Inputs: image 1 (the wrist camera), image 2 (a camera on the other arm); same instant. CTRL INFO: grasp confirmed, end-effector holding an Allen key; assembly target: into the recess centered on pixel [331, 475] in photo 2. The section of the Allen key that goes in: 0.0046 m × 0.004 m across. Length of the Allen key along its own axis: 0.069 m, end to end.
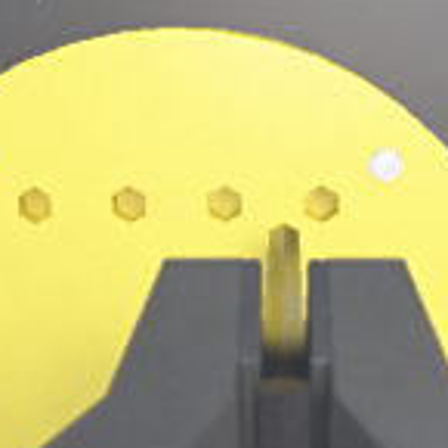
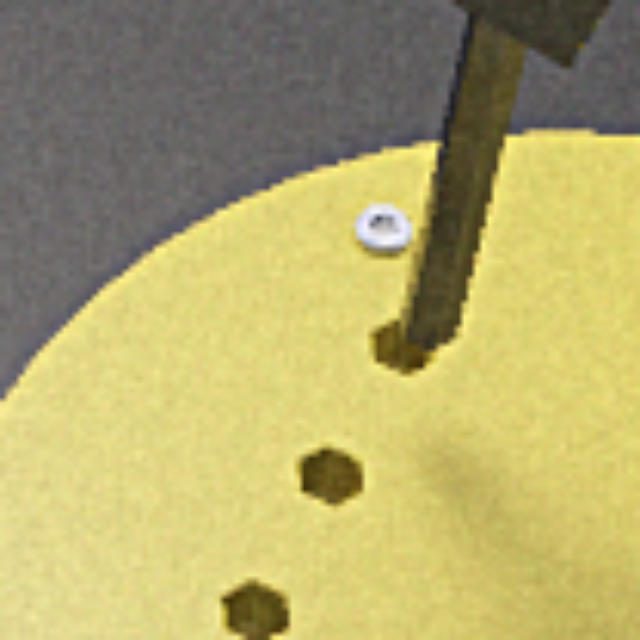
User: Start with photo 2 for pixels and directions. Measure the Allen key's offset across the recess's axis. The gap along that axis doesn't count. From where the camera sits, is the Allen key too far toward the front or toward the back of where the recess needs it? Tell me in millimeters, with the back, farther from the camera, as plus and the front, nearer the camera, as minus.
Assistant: +8 mm
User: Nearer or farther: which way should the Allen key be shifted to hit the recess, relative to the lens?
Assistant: Nearer
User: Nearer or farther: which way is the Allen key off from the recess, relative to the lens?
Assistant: Farther
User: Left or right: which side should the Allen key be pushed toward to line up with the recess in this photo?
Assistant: left
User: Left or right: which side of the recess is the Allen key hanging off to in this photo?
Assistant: right
